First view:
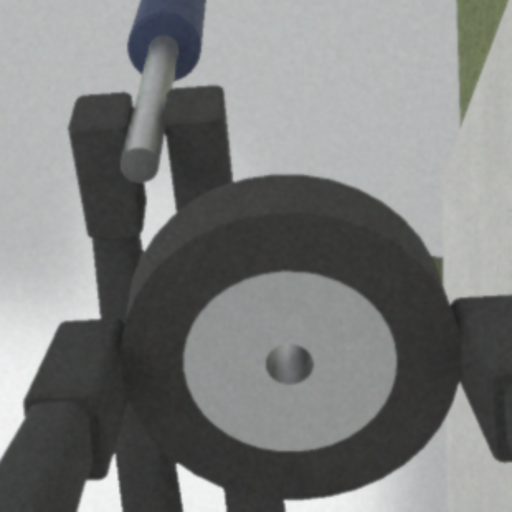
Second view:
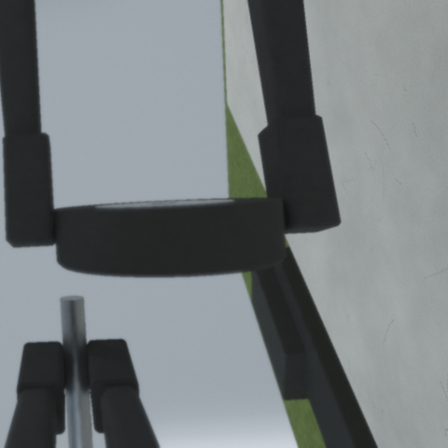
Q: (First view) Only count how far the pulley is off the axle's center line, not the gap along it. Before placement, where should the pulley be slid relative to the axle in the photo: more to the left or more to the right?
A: It should be slid more to the left.

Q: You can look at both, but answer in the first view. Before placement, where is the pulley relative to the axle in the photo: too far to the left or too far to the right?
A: It's too far to the right.

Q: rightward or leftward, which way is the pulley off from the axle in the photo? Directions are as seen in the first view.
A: rightward

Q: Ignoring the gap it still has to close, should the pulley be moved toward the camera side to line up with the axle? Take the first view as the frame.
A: Yes

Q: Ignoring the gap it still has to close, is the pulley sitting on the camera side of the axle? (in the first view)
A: No

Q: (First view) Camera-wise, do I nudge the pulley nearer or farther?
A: nearer
